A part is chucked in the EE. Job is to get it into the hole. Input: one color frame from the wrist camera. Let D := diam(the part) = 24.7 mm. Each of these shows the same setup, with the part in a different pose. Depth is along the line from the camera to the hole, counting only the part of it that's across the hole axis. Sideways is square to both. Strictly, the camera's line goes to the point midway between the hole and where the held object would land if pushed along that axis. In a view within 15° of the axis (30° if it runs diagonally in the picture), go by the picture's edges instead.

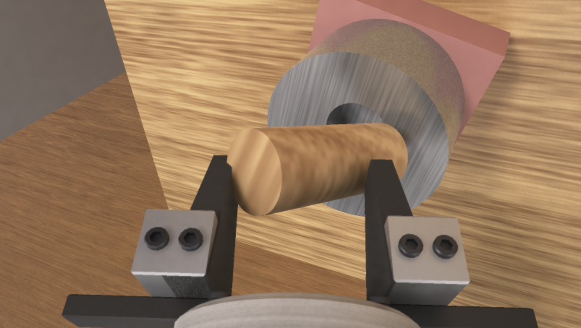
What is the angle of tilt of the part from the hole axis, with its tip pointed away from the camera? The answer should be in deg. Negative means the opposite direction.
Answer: 11.6
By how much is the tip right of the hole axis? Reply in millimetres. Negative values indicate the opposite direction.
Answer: 12.2
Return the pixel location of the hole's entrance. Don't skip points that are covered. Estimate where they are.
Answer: [355, 132]
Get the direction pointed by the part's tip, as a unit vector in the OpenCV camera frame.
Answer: [0.72, -0.10, 0.68]
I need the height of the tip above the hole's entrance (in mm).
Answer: 9.3

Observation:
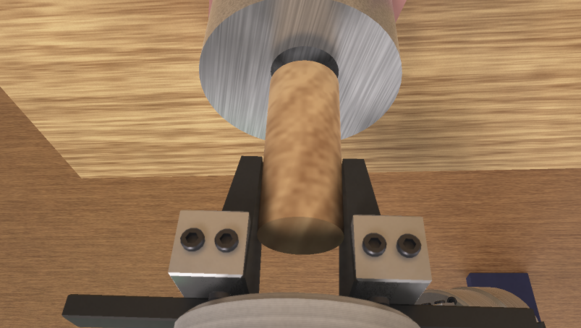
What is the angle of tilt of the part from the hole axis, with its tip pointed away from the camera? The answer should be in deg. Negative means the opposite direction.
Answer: 0.0
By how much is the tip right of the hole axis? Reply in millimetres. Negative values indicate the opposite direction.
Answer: 0.0
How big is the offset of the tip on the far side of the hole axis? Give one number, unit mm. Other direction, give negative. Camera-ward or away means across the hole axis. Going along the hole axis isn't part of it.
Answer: 0.0
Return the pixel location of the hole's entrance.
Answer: [304, 73]
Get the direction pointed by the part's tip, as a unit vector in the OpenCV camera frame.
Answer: [0.03, -0.83, 0.56]
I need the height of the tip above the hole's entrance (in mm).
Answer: 7.0

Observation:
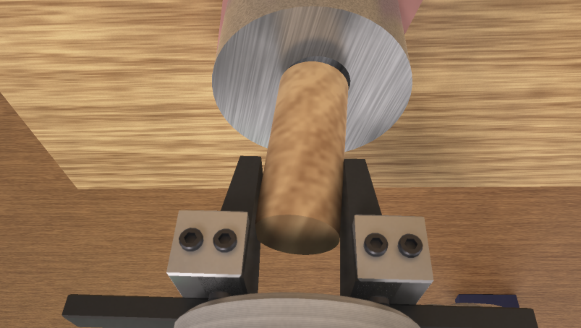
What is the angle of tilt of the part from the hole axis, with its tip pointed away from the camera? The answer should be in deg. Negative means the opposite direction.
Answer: -1.6
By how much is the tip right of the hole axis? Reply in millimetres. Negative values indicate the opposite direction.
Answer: -1.1
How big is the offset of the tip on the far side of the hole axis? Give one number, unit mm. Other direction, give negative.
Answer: -3.0
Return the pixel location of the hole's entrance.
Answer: [316, 83]
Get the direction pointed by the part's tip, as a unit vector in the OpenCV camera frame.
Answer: [0.11, -0.82, 0.56]
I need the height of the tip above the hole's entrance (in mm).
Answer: 5.9

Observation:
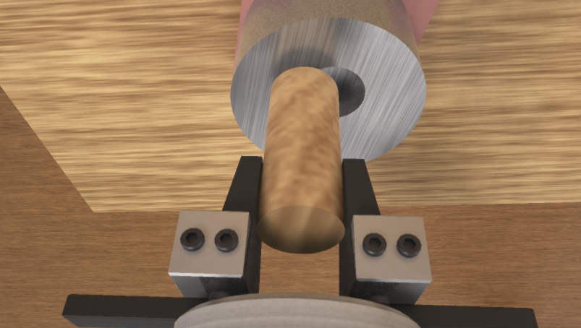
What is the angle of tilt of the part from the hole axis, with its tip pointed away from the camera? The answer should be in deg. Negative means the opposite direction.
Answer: 0.1
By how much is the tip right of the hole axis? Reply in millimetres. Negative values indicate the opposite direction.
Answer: -10.4
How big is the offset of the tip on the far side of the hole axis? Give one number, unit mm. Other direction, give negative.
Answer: -4.8
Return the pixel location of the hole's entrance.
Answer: [332, 94]
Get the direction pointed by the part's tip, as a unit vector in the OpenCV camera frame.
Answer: [0.03, -0.76, 0.65]
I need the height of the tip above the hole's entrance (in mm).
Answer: 5.9

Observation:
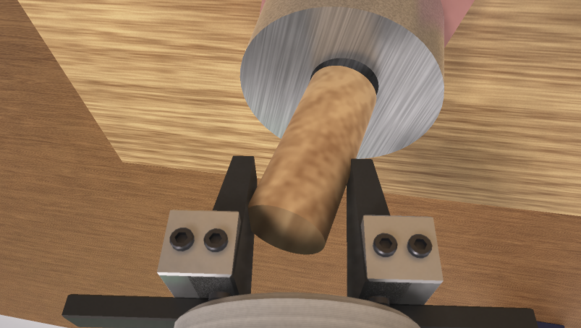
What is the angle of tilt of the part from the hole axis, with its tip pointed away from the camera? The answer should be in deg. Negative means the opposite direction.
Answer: 0.4
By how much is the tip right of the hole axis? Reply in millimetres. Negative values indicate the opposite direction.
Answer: 0.0
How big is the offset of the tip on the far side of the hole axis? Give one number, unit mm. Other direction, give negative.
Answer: 0.0
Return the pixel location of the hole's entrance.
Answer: [343, 85]
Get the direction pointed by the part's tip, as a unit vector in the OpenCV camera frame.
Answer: [0.34, -0.76, 0.55]
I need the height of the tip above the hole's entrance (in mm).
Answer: 4.3

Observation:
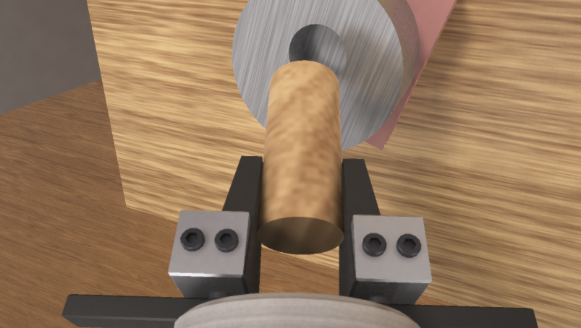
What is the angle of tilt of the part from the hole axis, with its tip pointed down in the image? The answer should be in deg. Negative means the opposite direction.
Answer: -27.9
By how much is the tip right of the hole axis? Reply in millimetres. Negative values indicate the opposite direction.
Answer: 5.5
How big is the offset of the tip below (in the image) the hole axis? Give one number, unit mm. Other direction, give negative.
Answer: 4.6
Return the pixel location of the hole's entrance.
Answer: [316, 55]
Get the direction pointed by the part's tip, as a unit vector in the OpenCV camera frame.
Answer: [0.03, -0.83, 0.56]
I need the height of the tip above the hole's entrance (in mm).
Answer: 27.2

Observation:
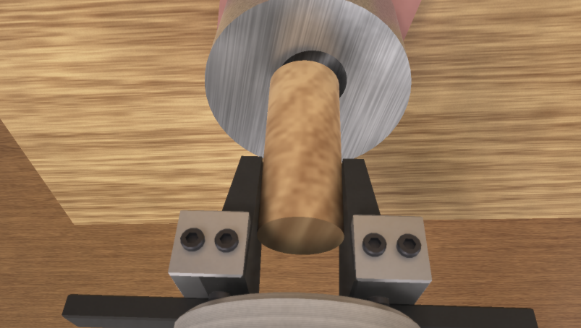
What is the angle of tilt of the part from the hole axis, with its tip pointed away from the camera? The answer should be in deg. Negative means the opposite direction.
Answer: -10.5
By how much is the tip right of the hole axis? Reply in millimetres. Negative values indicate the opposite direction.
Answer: -2.8
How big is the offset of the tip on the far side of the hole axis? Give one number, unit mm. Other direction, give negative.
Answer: 0.7
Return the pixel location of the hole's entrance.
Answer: [312, 81]
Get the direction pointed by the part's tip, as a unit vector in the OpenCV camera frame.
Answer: [0.03, -0.83, 0.56]
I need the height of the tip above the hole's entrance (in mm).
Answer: 2.4

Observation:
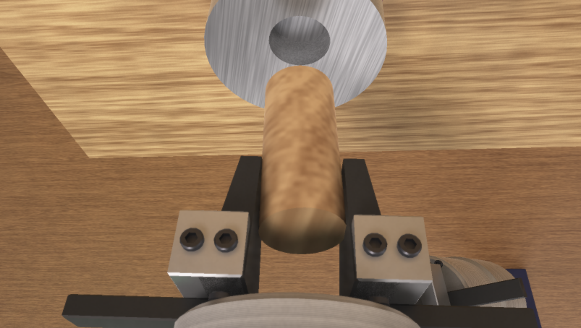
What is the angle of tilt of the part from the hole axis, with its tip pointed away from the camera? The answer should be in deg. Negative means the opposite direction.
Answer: 5.5
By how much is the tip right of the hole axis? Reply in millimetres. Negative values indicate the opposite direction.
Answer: 0.6
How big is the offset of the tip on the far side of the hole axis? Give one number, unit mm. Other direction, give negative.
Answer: -2.1
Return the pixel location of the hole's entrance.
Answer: [299, 42]
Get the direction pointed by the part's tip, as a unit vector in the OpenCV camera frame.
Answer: [-0.01, -0.77, 0.63]
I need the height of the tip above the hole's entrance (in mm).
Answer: 30.7
